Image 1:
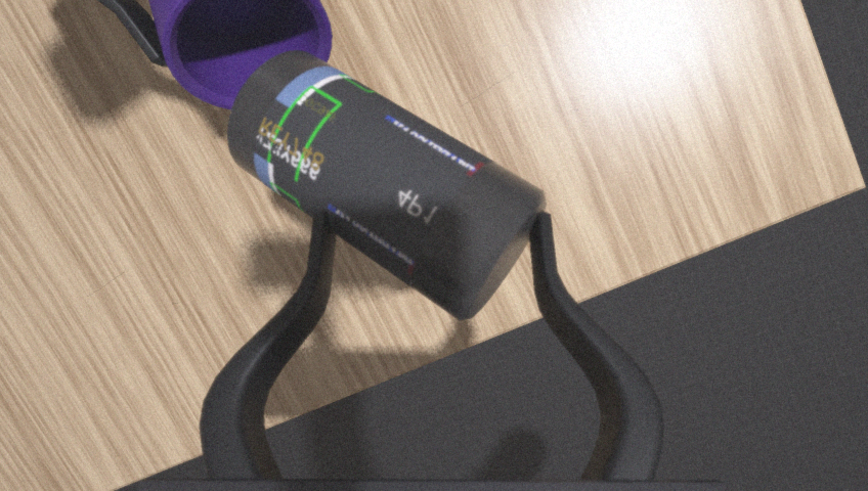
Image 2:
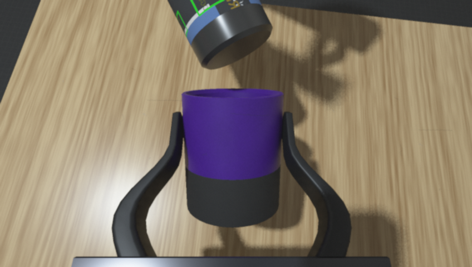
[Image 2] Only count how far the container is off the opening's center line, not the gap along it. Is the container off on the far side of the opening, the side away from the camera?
Yes

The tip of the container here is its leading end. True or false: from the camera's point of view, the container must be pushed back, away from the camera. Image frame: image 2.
False

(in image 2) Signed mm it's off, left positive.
-3 mm

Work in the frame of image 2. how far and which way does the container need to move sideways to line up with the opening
3 mm left

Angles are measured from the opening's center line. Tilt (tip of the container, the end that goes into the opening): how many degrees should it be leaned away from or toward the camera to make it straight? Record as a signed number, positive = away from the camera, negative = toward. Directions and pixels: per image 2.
13°

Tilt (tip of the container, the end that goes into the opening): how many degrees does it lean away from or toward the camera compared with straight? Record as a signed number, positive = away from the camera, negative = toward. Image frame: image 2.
-13°

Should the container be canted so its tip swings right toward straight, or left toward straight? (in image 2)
Left

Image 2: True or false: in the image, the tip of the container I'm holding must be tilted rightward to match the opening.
False

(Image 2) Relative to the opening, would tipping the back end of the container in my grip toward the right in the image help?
Yes
